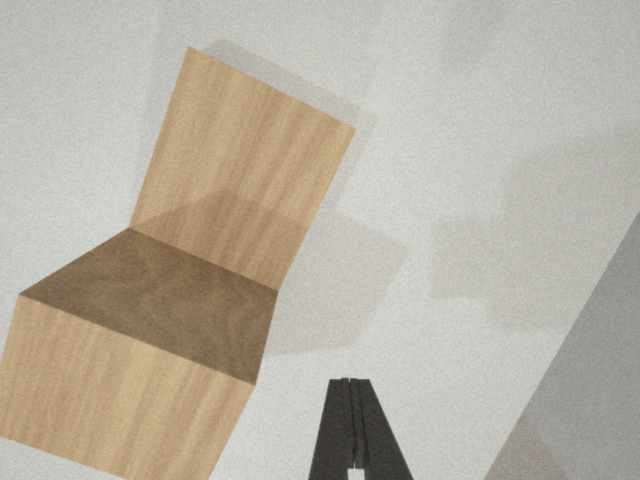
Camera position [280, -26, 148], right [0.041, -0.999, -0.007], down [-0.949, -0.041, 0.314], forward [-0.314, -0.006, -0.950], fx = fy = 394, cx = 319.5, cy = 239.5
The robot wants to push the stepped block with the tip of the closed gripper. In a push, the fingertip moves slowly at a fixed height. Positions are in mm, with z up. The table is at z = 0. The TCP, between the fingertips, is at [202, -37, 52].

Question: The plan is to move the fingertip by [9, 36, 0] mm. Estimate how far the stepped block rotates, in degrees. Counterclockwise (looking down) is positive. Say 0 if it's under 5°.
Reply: 0

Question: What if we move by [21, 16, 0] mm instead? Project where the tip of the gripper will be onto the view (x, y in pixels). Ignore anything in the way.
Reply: [294, 324]

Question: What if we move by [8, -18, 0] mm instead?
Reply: [412, 368]

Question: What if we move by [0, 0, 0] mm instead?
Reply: [348, 389]

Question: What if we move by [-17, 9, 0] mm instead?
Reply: [317, 435]
